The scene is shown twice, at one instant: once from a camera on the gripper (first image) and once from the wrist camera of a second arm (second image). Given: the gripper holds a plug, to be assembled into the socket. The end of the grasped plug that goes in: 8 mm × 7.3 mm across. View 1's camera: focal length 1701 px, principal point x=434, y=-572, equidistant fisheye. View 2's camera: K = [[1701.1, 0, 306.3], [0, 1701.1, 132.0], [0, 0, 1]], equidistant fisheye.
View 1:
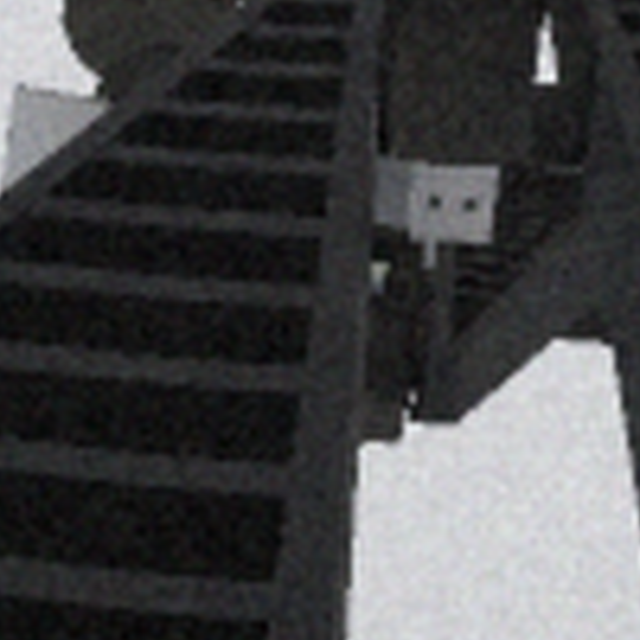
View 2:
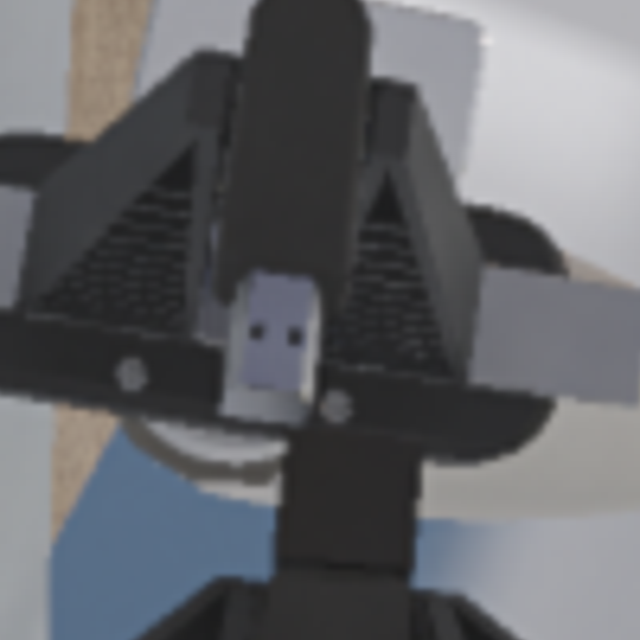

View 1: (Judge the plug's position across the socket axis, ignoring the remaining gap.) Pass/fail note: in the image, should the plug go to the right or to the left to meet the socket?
To the left
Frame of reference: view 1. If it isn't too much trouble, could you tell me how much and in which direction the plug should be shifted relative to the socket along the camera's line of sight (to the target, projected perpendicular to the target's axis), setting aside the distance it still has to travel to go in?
6.0 mm toward the camera
